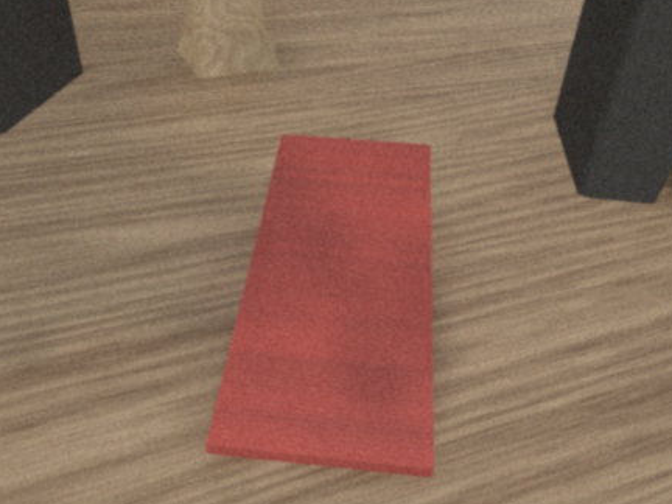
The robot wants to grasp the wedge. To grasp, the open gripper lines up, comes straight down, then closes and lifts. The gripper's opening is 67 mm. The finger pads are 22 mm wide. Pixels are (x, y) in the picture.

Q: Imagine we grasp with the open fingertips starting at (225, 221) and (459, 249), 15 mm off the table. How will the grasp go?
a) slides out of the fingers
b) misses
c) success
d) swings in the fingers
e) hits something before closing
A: c
